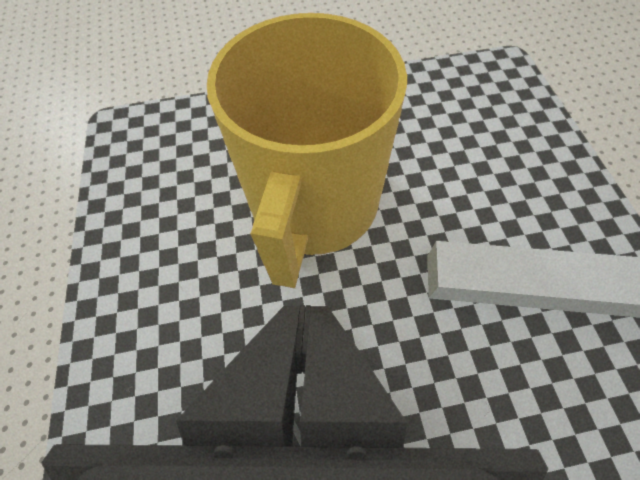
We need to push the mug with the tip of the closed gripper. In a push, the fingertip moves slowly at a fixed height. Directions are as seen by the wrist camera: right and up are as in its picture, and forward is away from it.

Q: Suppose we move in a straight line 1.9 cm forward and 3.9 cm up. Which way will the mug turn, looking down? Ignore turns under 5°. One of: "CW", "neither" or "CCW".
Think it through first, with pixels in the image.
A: The push goes from (306, 314) to (307, 227).
In the image, it goes mostly up.
The center of mass is at (309, 165). Projected to the push's height, it's at (309, 170).
The push's line passes through the center of mass.
Pushing up, through the center of mass, slides it with almost no turn.
Answer: neither

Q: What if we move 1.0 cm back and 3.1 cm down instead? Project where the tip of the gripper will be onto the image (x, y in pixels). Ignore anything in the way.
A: (305, 395)
